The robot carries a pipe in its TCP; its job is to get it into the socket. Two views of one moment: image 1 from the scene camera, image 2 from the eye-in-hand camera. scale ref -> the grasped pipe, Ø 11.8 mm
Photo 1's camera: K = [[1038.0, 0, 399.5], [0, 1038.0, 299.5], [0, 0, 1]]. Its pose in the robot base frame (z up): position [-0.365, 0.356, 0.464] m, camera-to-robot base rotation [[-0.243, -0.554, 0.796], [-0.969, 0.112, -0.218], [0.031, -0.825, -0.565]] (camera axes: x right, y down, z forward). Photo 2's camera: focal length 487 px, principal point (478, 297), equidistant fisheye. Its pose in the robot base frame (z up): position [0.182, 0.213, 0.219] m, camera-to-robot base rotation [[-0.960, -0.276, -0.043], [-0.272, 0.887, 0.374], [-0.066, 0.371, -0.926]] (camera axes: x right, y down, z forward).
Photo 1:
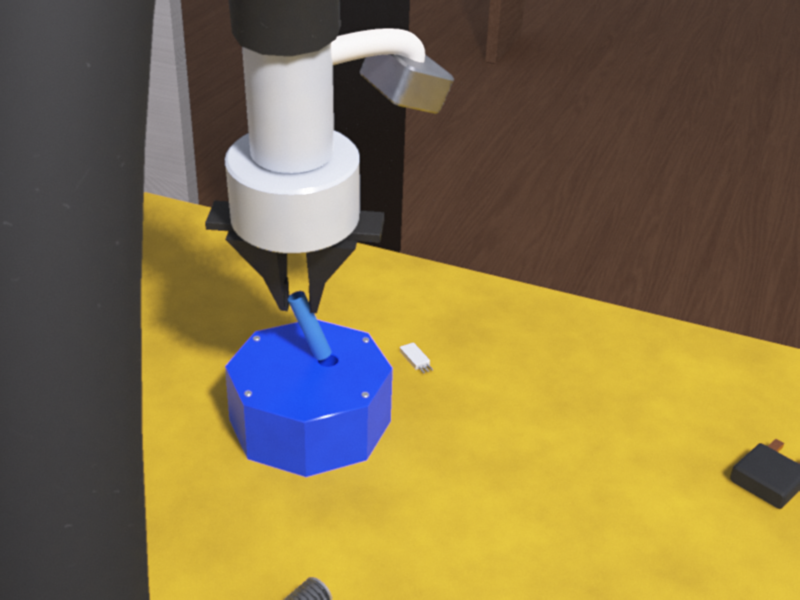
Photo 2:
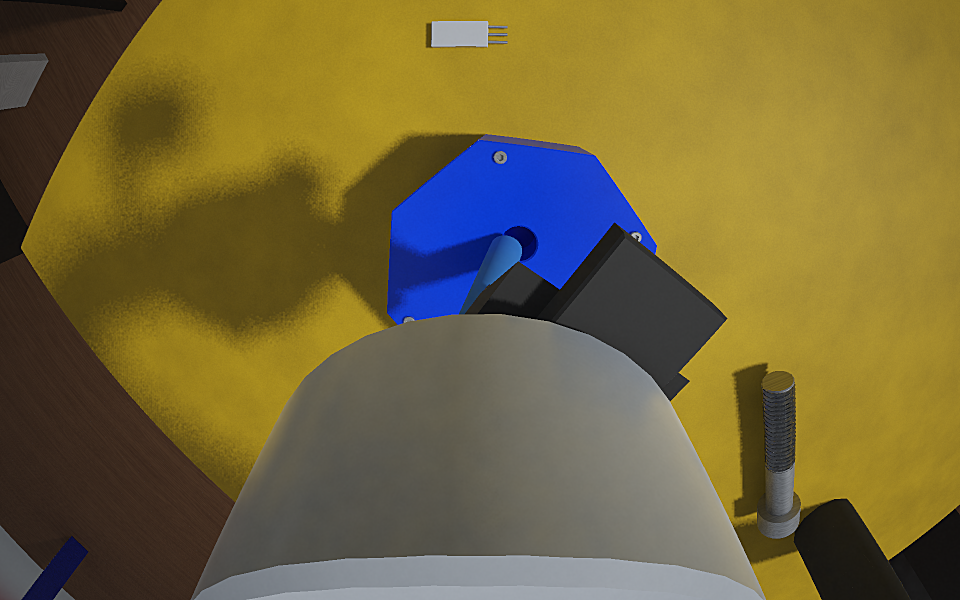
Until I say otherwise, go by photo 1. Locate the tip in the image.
(323, 354)

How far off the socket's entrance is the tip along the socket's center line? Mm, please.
2.2 mm

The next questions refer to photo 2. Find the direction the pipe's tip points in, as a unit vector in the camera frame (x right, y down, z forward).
[0.26, -0.61, 0.75]

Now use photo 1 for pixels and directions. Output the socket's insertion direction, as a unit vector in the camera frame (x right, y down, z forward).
[-0.03, 0.82, 0.56]

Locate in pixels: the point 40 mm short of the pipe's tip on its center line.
(300, 305)

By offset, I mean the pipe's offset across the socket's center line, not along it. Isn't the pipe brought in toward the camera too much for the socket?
No

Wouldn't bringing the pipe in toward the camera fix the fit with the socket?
Yes

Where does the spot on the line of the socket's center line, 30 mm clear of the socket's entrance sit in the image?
(327, 322)

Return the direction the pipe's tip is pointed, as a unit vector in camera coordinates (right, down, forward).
[0.32, 0.80, 0.51]

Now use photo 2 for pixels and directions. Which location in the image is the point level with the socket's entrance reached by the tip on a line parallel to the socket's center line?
(506, 247)

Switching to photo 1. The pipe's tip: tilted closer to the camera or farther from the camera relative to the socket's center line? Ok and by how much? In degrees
Closer, 3°

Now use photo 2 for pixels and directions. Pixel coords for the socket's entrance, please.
(518, 244)

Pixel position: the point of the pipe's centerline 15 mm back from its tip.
(496, 272)

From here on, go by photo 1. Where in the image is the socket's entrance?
(328, 360)

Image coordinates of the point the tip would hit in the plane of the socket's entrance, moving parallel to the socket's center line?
(323, 356)

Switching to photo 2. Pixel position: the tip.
(506, 249)
